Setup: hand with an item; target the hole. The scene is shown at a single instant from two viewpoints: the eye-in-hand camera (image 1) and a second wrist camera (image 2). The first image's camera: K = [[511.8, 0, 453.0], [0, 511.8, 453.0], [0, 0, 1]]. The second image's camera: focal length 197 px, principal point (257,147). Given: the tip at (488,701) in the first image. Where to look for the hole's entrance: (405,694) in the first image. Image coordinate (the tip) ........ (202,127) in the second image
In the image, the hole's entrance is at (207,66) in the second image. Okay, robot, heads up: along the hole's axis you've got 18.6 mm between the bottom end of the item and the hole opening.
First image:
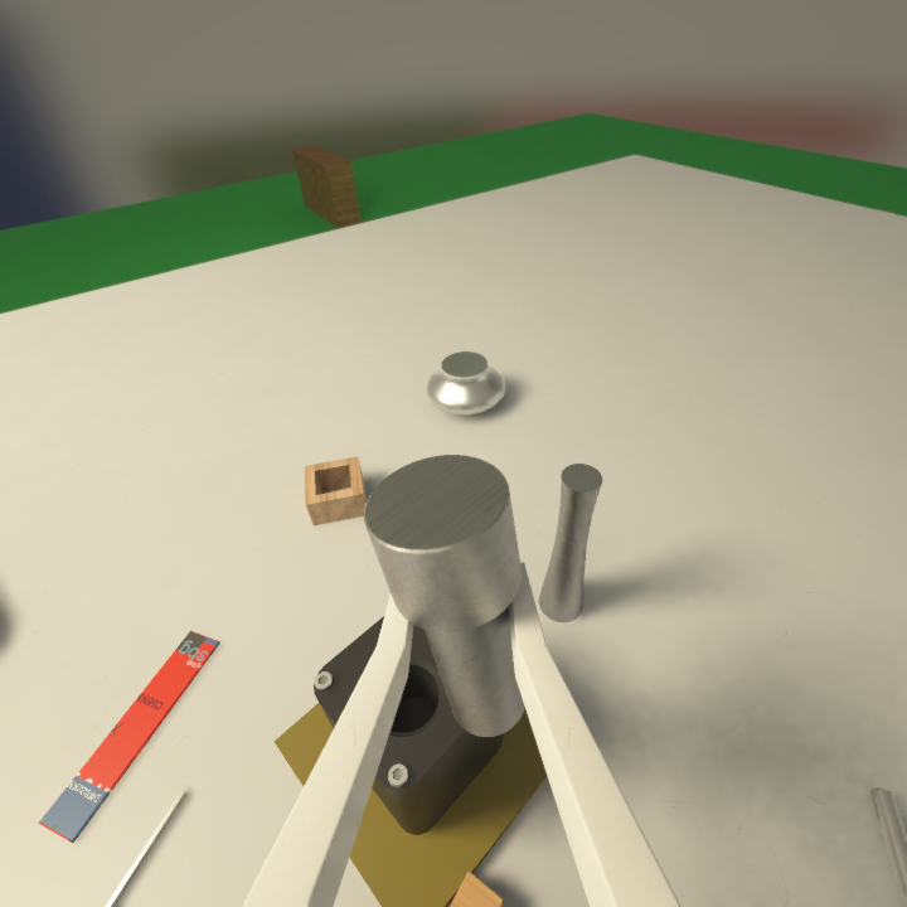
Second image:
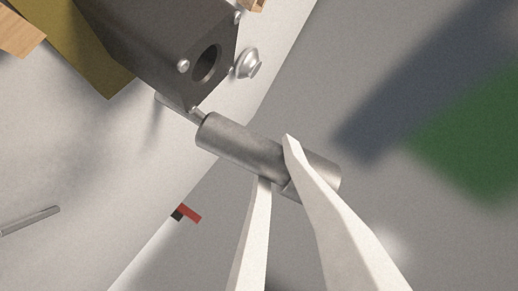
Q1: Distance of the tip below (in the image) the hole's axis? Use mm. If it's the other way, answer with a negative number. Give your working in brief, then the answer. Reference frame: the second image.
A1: Tip at (202,127), hole at (207,66)
Gap along the axis ≈ 18.6 mm
Pushed straight in, it lands at (178,109)
Its miss has a component of 52.0 px down in the image
Scale that way ≈ 1.64 px/mm
Offset = 52.0 / 1.64 = 31.7 mm
Answer: +31.7
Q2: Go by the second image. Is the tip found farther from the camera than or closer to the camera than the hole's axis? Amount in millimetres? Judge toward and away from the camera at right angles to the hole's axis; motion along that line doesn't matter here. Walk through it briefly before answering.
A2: The second image: tip at (202,127), hole at (207,66)
The first image: tip at (488,701), hole at (405,694)
Let g be the gap along the axis, d the offset away from the second image's camera, and s the offset downward in the second image
s ≈ 31.7 mm
In the second image it looks 16.2 mm out along the axis: 0.92 g + 0.39 d - 0.05 s = 16.2
In the first image it looks 24.9 mm across the axis (right is positive): 0.67 d + 0.74 s = 24.9
Solving: g = 18.4 mm, d = 2.2 mm
Answer: 2.2 mm farther
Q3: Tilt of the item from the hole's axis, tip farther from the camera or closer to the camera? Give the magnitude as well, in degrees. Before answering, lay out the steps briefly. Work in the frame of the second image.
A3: If it were straight, the item would be seen about 75° from end-on
It's seen about 78° from end-on
Its rear end leans 78 - 75 = 3° farther from the camera, so its tip points closer to the camera
Answer: 3° closer
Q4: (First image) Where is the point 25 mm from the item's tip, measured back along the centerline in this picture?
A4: (477,656)
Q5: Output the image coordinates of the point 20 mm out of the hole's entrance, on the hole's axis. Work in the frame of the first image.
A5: (398,669)
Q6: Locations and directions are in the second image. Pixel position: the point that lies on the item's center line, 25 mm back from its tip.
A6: (239,145)
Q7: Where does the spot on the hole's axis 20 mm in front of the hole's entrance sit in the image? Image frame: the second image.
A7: (234,85)
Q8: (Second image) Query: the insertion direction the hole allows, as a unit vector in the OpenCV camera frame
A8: [-0.81, -0.59, -0.01]
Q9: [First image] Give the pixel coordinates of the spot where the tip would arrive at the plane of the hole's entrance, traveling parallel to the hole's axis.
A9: (489,723)
